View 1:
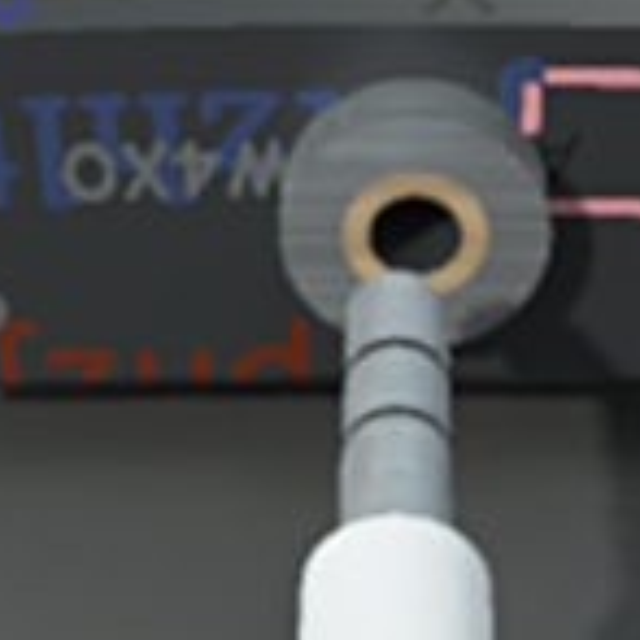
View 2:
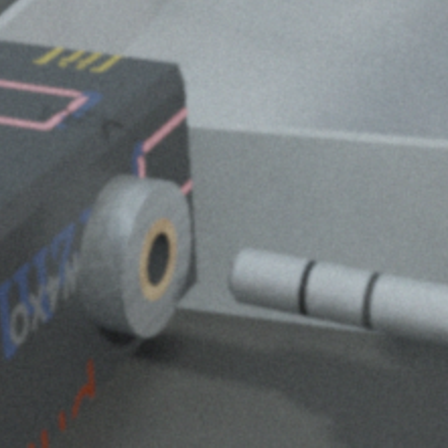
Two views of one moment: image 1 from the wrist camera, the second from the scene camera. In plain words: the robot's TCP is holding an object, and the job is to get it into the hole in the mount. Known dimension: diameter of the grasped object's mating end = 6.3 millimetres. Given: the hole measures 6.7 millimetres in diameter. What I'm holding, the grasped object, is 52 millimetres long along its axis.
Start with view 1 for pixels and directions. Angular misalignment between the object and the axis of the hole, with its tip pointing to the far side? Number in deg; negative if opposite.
0
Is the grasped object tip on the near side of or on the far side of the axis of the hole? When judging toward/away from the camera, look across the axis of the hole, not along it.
near side
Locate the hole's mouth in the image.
(415, 235)
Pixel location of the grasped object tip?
(396, 305)
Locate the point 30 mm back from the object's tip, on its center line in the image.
(396, 591)
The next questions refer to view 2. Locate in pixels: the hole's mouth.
(158, 259)
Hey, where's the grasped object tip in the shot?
(235, 274)
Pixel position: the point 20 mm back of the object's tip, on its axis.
(401, 307)
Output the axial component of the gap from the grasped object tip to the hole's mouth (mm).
10.7 mm
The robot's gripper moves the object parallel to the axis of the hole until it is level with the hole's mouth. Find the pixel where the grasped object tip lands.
(153, 257)
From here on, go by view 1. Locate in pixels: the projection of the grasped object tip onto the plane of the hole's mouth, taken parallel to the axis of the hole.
(396, 225)
